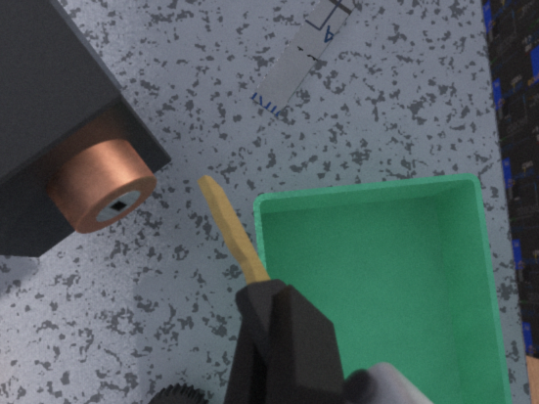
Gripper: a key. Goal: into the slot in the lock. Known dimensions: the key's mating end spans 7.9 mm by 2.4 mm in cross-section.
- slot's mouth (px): [118, 206]
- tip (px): [203, 178]
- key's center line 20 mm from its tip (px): [241, 251]
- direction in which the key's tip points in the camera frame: [-0.47, -0.85, 0.23]
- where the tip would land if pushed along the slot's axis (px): [169, 134]

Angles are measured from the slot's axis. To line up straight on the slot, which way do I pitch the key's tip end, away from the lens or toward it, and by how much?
Toward the lens, 10°

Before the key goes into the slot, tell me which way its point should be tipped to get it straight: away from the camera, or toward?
Toward

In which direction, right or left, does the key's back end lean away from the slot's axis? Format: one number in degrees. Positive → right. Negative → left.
-11

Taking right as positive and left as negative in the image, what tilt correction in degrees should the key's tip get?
-11°

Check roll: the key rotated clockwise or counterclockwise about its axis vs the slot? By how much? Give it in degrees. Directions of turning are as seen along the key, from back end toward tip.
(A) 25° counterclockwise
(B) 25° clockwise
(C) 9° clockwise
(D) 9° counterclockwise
A

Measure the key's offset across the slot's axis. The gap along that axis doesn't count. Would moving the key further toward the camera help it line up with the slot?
No

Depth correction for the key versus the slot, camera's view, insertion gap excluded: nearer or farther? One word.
farther
